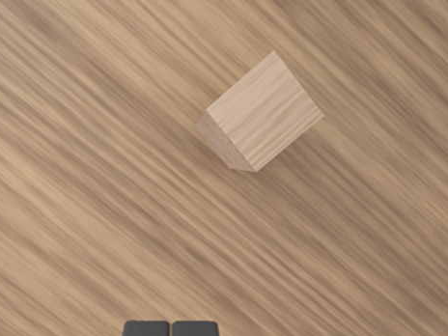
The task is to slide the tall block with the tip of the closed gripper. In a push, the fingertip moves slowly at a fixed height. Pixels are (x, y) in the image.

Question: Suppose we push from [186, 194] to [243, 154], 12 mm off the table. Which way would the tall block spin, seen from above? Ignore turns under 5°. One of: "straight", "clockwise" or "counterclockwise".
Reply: counterclockwise

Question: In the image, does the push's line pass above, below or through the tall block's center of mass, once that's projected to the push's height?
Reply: Below it
